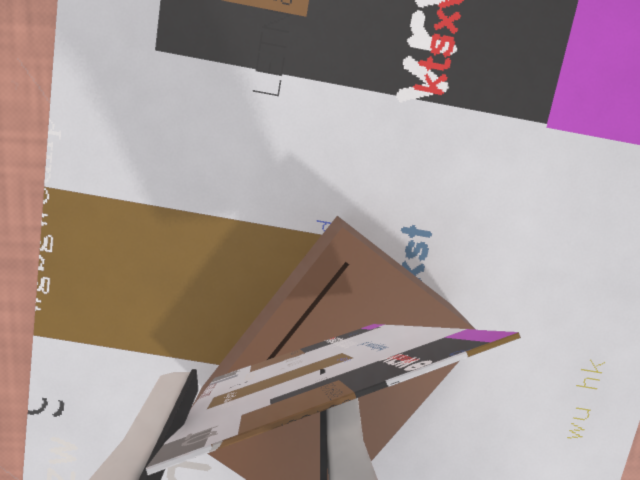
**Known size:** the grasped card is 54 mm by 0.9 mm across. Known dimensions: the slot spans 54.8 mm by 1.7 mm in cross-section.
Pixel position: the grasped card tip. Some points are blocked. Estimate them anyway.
(297, 351)

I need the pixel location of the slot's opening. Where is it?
(300, 321)

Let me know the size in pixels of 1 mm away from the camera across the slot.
2.7

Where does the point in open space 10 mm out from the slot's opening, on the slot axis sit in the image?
(299, 332)

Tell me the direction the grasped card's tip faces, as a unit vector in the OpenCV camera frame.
[-0.13, 0.17, 0.98]

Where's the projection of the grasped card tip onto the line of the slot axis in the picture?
(298, 339)

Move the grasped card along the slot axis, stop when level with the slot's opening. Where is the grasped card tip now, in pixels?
(298, 332)

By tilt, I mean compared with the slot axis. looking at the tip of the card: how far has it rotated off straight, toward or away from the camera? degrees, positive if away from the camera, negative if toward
+20°

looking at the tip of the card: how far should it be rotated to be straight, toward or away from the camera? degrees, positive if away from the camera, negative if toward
-20°

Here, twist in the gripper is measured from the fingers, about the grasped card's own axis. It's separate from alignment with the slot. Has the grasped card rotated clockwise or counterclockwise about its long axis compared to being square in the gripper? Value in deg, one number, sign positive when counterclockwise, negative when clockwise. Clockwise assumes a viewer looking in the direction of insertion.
18

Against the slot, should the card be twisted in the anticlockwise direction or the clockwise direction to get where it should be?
anticlockwise

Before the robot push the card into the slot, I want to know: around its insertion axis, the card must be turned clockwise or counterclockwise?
Counterclockwise

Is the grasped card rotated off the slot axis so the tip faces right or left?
Left

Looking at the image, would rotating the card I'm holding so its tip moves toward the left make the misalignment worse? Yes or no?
Yes

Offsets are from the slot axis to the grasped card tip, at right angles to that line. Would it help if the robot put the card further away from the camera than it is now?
No
